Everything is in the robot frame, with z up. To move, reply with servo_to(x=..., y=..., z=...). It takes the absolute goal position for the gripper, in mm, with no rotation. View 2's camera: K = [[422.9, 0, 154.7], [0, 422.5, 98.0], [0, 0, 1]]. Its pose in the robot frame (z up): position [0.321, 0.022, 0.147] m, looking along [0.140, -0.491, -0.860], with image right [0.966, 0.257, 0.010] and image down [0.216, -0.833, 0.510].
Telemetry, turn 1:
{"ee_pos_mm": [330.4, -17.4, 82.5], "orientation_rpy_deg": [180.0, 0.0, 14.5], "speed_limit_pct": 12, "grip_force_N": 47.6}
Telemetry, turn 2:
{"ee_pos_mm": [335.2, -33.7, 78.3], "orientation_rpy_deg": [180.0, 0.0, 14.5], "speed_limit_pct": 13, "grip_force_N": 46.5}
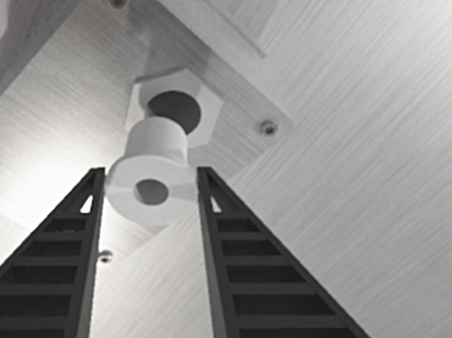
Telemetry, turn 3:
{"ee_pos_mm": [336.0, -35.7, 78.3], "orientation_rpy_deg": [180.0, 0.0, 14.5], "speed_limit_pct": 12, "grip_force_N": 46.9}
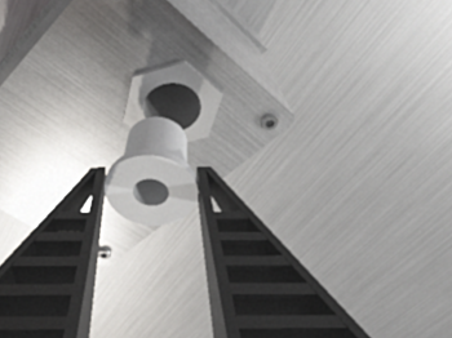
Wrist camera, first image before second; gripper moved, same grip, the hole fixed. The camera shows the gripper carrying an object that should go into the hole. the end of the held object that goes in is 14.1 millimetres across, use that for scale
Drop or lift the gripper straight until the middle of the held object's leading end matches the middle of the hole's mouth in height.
servo_to(x=336.0, y=-35.7, z=70.9)

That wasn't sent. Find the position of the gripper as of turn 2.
[335.2, -33.7, 78.3]

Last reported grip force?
46.9 N

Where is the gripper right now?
[336.0, -35.7, 78.3]
